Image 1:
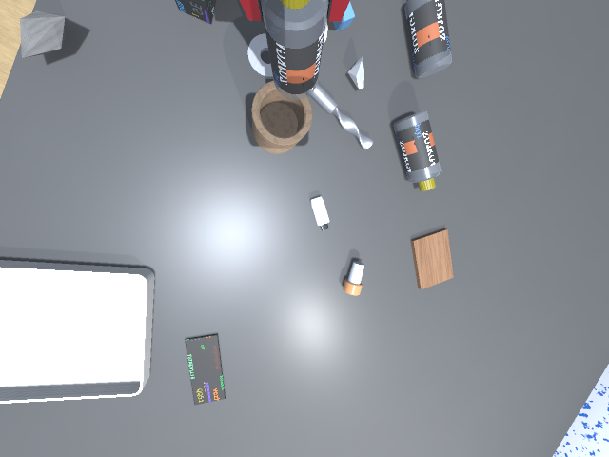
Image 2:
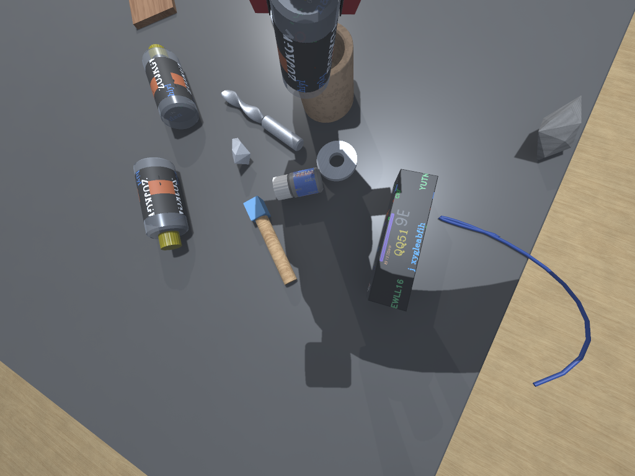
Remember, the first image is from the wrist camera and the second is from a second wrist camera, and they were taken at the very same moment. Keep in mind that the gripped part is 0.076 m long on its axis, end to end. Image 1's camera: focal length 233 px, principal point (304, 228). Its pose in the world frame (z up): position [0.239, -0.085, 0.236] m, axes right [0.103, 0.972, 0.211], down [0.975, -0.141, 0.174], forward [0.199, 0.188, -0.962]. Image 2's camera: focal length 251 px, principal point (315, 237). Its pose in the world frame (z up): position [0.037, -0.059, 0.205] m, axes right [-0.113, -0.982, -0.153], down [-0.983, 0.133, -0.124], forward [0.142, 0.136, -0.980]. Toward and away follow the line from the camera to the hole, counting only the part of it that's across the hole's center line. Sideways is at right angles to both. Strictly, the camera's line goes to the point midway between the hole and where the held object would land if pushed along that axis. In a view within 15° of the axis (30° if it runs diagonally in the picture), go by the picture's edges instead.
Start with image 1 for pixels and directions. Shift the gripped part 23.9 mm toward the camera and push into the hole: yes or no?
No. Tilt the gripped part's upper end 13° right and 4° toward the camera, pivoting on its bottom. Then make that move, and push it straight in.
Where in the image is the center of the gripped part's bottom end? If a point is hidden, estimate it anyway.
(295, 79)
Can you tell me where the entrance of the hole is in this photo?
(282, 113)
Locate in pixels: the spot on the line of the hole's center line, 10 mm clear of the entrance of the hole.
(284, 108)
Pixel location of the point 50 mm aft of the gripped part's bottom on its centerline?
(295, 19)
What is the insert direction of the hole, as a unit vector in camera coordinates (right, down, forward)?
[-0.21, -0.17, 0.96]
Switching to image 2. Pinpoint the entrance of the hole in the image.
(320, 49)
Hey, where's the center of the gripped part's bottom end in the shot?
(306, 76)
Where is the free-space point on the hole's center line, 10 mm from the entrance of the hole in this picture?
(317, 36)
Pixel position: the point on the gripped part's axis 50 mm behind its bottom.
(305, 11)
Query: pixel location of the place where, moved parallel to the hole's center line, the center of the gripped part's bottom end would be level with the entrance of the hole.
(307, 80)
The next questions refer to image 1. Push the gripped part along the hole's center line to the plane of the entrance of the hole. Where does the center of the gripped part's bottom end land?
(294, 81)
